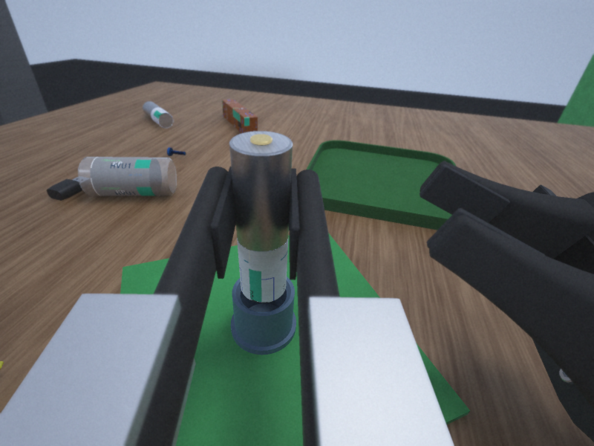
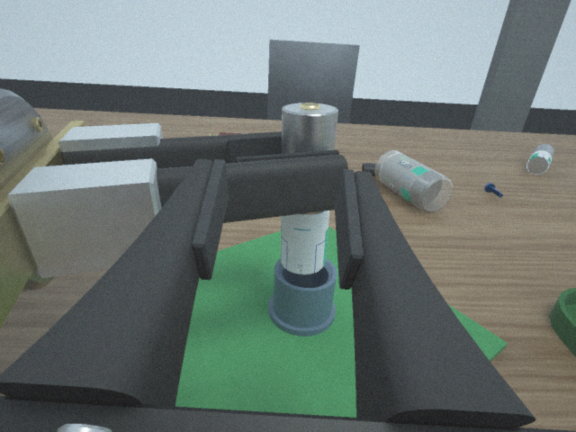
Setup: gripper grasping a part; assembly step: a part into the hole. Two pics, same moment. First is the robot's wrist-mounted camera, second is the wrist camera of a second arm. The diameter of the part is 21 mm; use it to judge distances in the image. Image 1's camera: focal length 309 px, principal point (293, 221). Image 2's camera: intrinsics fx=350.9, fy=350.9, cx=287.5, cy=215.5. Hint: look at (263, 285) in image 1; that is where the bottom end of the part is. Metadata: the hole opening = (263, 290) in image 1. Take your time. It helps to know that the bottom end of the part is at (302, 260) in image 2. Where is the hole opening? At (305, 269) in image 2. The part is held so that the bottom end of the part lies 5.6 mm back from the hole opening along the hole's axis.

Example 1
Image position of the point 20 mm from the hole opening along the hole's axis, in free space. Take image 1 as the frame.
(263, 259)
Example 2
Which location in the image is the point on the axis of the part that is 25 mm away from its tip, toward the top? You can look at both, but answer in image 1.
(262, 244)
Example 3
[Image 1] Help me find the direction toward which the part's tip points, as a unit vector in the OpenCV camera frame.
[-0.05, 0.81, 0.59]
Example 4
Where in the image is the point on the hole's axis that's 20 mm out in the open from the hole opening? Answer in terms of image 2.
(309, 234)
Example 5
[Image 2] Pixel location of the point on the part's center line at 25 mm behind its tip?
(305, 214)
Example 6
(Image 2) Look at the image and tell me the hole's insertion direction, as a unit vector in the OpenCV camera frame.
[-0.06, 0.88, 0.48]
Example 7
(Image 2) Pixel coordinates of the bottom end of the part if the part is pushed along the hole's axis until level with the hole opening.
(301, 270)
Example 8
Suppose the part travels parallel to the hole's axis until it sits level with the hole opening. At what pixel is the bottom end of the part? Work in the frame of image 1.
(263, 293)
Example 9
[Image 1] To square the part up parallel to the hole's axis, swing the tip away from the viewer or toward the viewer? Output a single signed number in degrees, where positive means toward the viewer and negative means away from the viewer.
+2
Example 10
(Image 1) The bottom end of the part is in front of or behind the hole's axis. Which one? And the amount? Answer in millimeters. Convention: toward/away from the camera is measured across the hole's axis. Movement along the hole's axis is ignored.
2.0 mm in front
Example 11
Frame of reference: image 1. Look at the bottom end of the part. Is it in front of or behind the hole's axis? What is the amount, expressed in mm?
2.0 mm in front
